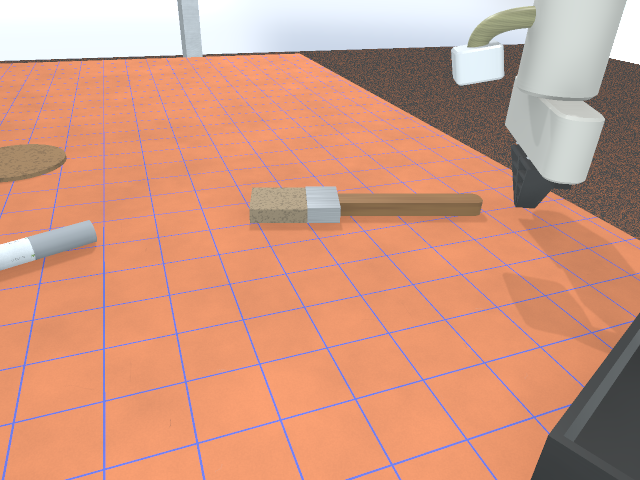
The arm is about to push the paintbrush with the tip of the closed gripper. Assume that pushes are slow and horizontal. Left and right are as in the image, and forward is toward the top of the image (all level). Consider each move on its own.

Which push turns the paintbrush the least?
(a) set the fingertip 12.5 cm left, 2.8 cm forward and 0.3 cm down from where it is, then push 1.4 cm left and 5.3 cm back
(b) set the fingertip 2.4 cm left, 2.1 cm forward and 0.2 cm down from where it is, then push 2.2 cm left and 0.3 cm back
(b)

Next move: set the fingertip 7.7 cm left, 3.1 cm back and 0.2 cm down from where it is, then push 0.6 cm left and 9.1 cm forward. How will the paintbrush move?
It slides, and turns counterclockwise by about 35° (seen from above).

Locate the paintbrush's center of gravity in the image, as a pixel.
(345, 204)

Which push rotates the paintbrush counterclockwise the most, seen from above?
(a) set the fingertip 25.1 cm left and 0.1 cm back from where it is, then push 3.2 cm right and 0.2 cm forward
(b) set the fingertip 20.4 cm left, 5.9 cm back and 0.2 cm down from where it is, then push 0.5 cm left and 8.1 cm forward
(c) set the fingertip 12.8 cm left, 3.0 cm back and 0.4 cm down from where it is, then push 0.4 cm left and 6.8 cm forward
(c)

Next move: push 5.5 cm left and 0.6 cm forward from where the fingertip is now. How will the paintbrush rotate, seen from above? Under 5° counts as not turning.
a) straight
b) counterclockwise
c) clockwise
a

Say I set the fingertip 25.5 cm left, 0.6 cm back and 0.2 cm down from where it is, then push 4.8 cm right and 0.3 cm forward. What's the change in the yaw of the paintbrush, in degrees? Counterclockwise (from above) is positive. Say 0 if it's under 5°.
0

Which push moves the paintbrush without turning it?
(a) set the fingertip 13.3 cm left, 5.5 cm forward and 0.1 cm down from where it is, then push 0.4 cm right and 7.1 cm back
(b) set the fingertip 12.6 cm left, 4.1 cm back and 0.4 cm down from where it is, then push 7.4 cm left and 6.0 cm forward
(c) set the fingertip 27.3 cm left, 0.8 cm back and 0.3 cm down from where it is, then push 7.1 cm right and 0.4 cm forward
(c)

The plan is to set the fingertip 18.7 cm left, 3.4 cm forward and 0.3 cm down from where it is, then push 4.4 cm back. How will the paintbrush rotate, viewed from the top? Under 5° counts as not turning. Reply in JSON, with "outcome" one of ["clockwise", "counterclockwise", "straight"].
{"outcome": "counterclockwise"}

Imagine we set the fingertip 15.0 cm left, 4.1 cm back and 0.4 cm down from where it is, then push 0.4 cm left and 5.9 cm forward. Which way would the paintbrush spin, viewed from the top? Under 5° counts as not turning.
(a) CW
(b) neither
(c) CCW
a

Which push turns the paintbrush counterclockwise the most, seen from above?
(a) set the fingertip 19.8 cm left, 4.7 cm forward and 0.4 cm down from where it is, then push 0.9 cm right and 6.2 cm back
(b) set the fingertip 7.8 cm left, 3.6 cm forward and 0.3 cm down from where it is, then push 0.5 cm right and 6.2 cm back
(a)
